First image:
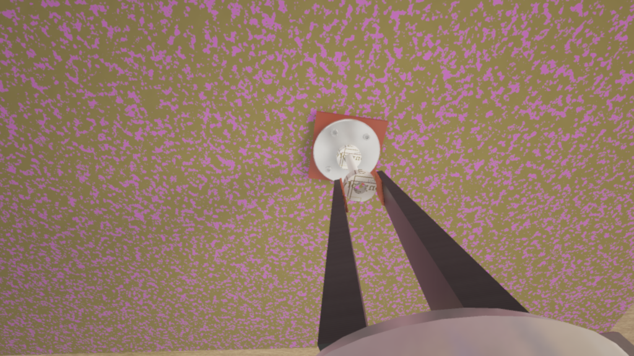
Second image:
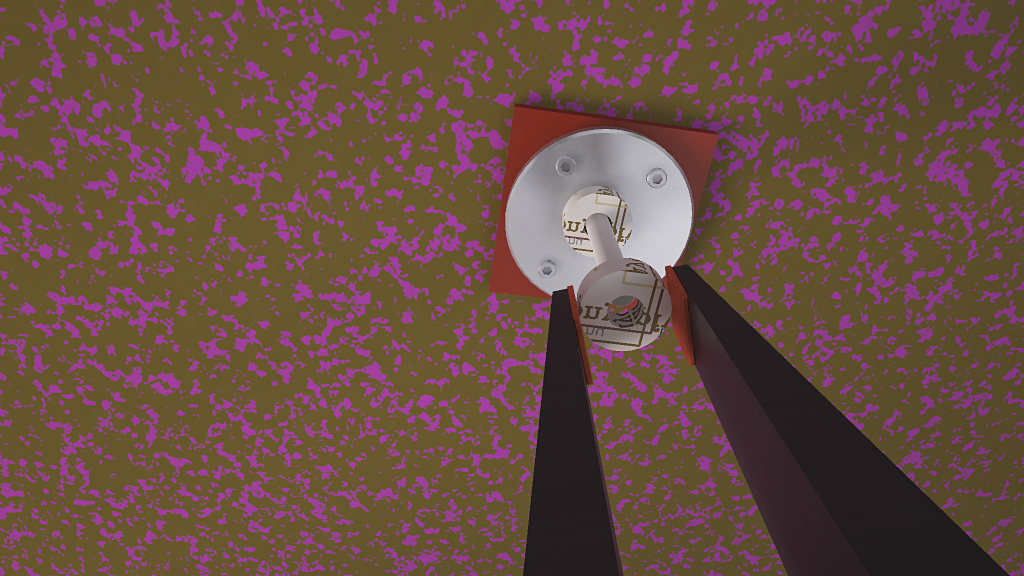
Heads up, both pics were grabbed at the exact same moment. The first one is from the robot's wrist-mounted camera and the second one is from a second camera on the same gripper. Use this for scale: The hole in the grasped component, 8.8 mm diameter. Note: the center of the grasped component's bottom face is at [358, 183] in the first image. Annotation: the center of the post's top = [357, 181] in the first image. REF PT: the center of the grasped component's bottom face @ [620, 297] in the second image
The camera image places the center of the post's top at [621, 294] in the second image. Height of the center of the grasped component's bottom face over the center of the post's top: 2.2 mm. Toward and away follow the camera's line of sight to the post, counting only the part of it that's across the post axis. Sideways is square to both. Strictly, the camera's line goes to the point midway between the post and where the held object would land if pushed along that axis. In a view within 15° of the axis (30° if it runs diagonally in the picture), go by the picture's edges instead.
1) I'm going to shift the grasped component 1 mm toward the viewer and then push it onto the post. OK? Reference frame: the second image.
Not yet. That move goes the wrong way. Move the grasped component 1 mm away from the viewer. Then push it straight on.
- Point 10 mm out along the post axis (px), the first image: [359, 188]
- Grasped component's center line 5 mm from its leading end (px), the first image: [359, 186]
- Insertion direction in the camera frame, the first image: [0.00, -0.43, 0.90]
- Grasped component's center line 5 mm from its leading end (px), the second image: [623, 307]
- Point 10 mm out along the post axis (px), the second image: [628, 314]
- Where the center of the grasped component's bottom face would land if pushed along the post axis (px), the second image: [619, 293]
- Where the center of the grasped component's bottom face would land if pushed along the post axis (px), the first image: [358, 181]
